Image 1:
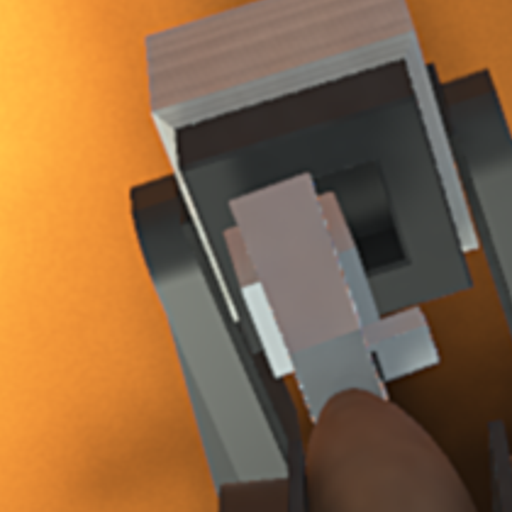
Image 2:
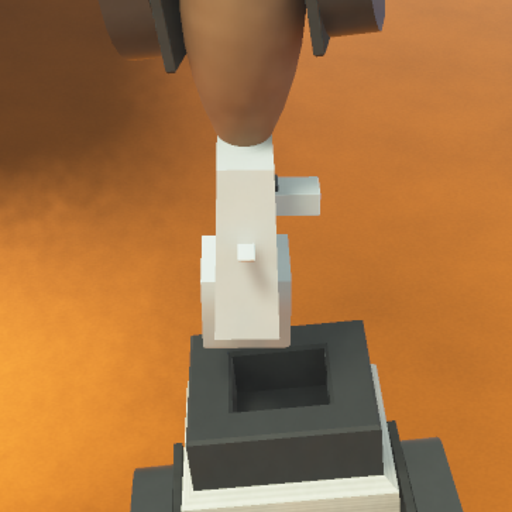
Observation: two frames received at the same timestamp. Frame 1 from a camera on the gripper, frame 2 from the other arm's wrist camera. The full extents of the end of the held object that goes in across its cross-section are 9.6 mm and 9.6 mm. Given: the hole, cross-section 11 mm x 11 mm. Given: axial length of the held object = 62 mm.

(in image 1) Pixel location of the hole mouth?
(331, 231)
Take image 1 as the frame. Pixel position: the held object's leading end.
(293, 253)
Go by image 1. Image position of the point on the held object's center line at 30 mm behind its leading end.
(374, 480)
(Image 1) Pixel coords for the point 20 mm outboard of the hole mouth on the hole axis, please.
(360, 369)
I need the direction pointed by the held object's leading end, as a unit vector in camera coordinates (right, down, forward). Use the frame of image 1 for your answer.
[-0.23, -0.57, 0.79]
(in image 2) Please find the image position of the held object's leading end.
(246, 324)
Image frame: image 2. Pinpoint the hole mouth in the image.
(279, 376)
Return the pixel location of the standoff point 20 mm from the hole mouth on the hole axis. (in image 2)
(263, 223)
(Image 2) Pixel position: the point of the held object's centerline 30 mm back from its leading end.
(243, 73)
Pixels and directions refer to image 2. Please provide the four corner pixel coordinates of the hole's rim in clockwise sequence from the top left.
(231, 353), (323, 345), (330, 401), (232, 410)
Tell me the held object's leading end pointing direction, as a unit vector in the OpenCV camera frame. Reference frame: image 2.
[0.01, 0.79, 0.61]
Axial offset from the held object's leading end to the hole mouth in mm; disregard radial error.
6 mm
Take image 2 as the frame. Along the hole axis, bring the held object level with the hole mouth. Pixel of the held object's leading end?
(251, 364)
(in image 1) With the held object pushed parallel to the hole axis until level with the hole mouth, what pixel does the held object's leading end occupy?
(286, 216)
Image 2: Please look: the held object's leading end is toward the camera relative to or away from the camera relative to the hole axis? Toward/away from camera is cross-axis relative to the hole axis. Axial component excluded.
away
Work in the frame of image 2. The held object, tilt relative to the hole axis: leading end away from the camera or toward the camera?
away
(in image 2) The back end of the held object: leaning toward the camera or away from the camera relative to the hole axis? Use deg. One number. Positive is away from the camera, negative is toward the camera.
-2
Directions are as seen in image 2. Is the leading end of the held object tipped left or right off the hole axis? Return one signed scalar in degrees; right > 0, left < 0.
-5
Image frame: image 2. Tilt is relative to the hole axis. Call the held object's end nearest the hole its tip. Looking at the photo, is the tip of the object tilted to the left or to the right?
To the left.
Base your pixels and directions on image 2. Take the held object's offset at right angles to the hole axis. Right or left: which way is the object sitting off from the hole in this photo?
left
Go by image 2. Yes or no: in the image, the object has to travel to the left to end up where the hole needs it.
No
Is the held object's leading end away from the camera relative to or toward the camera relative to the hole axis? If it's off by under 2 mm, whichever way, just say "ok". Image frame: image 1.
toward
